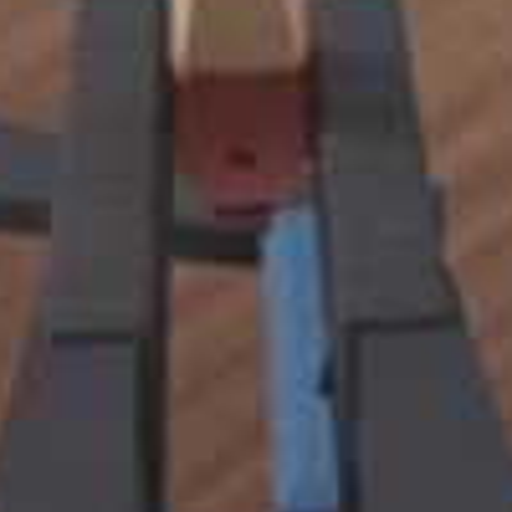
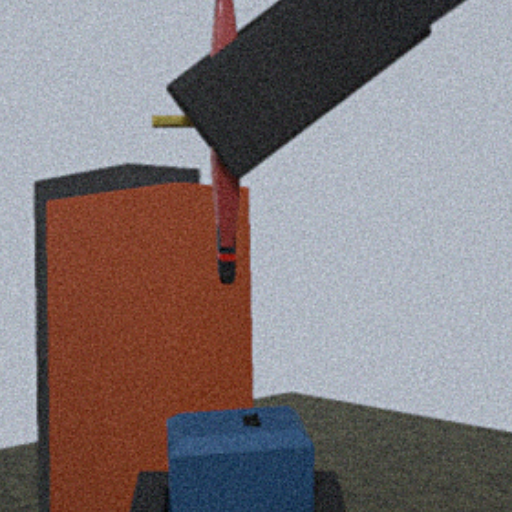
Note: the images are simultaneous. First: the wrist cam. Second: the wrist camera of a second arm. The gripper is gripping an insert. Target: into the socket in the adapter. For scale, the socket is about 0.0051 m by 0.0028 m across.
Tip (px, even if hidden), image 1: [243, 221]
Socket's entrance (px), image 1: [346, 375]
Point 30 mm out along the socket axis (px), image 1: [359, 275]
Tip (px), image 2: [226, 281]
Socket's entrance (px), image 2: [251, 420]
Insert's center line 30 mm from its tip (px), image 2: [224, 71]
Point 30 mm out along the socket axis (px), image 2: [251, 244]
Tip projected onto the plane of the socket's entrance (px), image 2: [227, 446]
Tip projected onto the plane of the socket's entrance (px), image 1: [246, 314]
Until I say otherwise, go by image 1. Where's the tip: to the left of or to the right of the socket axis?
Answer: Left
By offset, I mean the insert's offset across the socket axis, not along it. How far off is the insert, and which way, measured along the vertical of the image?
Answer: 4.6 mm toward the top
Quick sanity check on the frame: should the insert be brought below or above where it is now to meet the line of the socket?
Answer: Below
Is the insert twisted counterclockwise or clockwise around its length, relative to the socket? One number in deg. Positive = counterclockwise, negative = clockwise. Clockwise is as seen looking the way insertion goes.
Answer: -1
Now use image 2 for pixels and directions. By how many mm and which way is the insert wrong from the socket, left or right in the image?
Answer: 3.8 mm left
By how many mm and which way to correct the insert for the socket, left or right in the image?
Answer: 3.8 mm right
